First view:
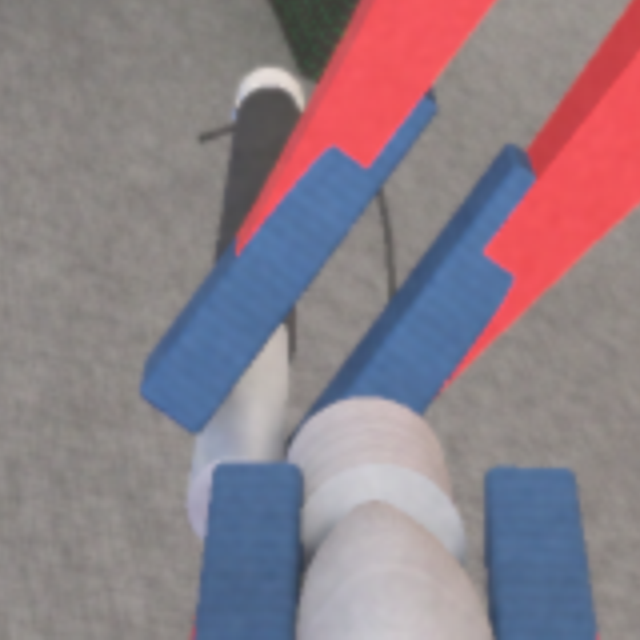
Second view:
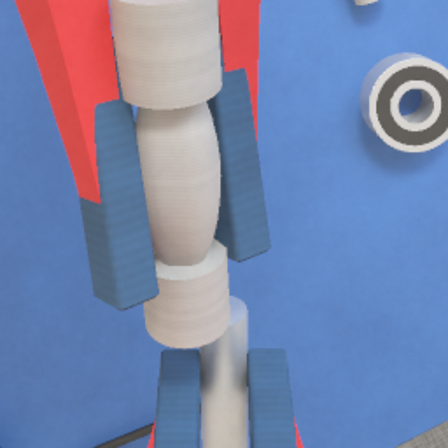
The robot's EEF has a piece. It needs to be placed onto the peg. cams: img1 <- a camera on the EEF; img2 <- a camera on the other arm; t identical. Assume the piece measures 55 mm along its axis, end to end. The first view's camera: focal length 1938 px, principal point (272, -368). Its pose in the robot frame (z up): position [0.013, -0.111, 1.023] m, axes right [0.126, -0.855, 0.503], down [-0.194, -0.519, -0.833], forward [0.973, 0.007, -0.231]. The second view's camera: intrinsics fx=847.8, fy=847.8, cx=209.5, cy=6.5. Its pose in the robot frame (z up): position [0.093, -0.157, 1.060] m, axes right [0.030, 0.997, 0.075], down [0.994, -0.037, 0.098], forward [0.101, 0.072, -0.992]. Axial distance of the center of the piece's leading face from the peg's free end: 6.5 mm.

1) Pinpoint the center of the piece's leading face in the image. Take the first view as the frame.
(364, 476)

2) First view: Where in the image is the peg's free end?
(235, 505)

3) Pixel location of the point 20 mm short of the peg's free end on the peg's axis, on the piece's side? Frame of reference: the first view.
(224, 630)

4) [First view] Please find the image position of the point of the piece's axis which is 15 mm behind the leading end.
(381, 567)

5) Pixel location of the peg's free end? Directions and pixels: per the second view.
(223, 309)

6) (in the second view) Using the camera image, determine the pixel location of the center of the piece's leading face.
(188, 319)

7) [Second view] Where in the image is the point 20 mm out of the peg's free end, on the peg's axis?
(221, 207)

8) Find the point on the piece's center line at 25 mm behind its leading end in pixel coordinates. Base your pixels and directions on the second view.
(177, 181)

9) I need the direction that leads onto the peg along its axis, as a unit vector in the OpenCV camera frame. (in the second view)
[0.01, 0.95, 0.30]

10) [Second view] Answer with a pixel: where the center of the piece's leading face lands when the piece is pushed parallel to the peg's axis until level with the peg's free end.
(188, 354)

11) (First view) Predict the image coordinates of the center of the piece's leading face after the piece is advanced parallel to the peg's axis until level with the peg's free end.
(362, 441)

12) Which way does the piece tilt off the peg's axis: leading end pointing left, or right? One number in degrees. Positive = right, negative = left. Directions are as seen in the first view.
-3

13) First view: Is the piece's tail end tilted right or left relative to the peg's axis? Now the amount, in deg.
3° right

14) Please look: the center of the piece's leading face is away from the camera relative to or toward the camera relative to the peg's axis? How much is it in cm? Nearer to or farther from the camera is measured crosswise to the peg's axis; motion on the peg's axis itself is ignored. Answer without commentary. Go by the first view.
0.6 cm toward

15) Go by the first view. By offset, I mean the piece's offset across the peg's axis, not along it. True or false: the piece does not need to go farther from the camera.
False

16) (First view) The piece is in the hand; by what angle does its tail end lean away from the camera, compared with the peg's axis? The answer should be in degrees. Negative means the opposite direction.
-1
